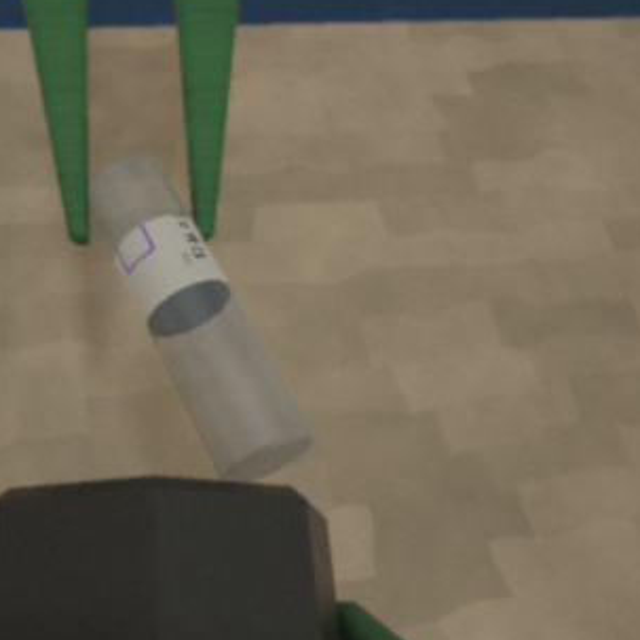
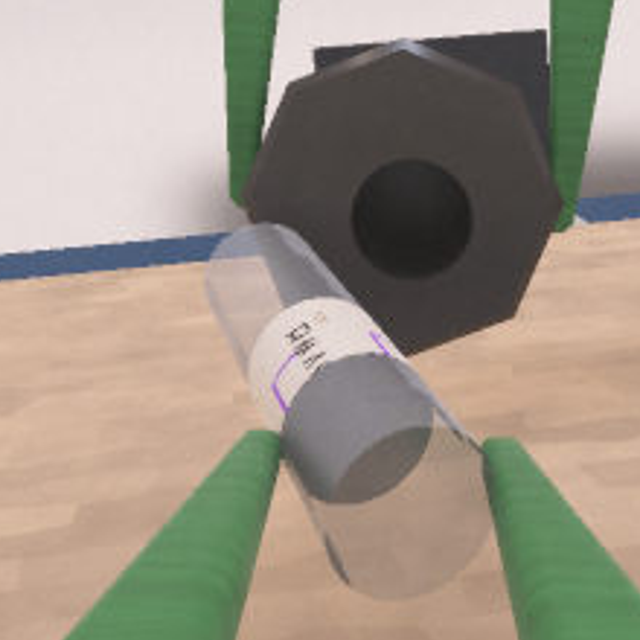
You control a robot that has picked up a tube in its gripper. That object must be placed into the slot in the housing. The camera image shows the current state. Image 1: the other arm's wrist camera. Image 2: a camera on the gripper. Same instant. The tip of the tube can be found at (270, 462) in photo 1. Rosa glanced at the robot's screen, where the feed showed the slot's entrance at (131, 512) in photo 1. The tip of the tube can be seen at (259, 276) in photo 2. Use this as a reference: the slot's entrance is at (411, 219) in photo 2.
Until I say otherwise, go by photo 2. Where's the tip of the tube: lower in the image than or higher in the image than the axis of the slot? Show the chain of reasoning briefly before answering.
Leading end at (259, 276), slot at (411, 219)
Gap along the axis ≈ 12.2 mm
Pushed straight in, it lands at (267, 263)
Its miss has a component of 45.1 px down in the image
Scale that way ≈ 4.56 px/mm
Offset = 45.1 / 4.56 = 9.9 mm
=> Lower
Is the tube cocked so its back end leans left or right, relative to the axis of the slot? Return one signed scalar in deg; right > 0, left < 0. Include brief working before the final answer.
Leading end at (259, 276)
50 mm back along its center line: (329, 384)
If it were straight, that would be at (210, 350)
The difference has a component of 115.2 px right
At about 6.27 px/mm, that's 115.2 / 6.27 = 18.4 mm
Its back end leans asin(18.4 / 50) = 22° that way, so its leading end points left
=> 22
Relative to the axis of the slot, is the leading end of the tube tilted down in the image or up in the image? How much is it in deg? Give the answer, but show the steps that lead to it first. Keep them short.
Leading end at (259, 276)
50 mm back along its center line: (329, 384)
If it were straight, that would be at (210, 350)
The difference has a component of 40.1 px down in the image
At about 6.29 px/mm, that's 40.1 / 6.29 = 6.4 mm
Its back end leans asin(6.4 / 50) = 7° that way, so its leading end points up in the image
=> Up, 7 deg
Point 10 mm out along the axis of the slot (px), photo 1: (131, 462)
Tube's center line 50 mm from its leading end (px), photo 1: (177, 288)
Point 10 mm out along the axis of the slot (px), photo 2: (411, 228)
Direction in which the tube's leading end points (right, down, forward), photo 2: [-0.31, -0.14, 0.94]
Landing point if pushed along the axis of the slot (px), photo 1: (275, 518)
